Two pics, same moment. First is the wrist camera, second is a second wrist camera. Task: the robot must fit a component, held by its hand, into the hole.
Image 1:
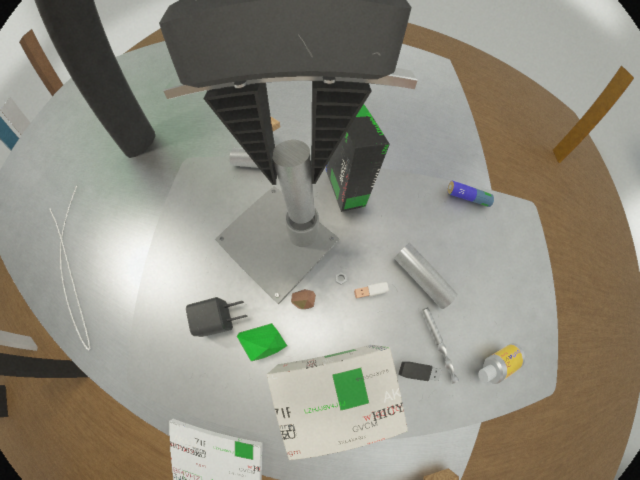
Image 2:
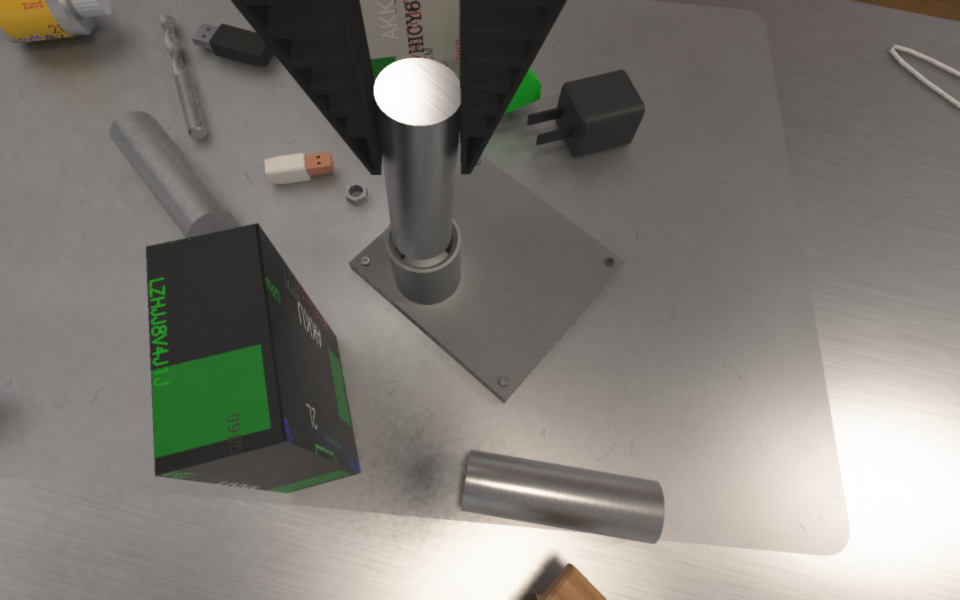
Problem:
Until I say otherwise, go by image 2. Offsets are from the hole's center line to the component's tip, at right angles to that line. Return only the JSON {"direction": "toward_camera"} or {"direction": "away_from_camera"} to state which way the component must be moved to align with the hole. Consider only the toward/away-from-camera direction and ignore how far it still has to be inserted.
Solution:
{"direction": "away_from_camera"}

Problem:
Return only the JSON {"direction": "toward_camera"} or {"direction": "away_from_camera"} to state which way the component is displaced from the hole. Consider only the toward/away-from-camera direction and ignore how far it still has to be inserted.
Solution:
{"direction": "toward_camera"}

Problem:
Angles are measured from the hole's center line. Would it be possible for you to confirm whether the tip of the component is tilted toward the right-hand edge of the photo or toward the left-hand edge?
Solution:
It is tilted toward the left-hand edge.
